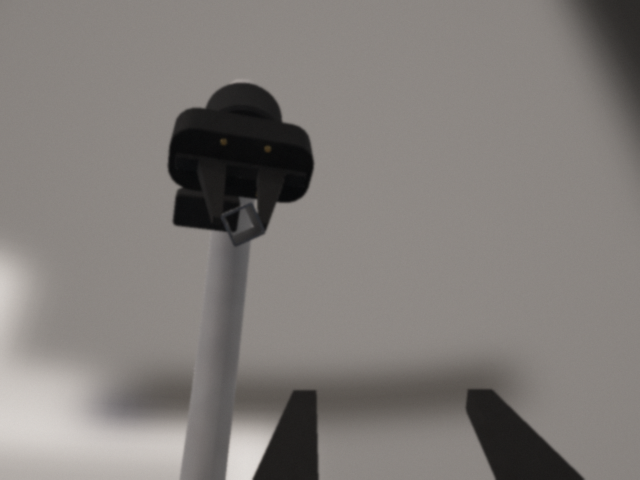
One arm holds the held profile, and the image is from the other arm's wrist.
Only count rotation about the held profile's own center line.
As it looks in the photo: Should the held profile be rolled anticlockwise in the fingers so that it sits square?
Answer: No
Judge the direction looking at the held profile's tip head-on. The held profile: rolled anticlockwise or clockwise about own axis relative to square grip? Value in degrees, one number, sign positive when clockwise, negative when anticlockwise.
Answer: -32
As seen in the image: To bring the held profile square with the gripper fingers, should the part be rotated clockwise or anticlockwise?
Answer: Clockwise
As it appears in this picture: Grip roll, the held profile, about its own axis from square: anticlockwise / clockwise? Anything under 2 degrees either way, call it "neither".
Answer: Anticlockwise
